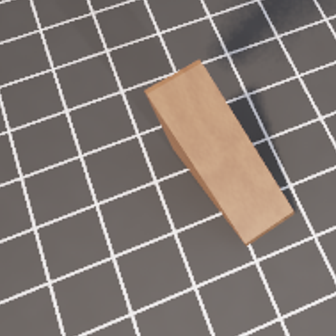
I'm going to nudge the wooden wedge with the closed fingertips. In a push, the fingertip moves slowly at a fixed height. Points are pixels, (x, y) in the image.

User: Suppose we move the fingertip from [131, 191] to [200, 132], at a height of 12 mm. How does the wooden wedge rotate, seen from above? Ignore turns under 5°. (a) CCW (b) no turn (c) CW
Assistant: c
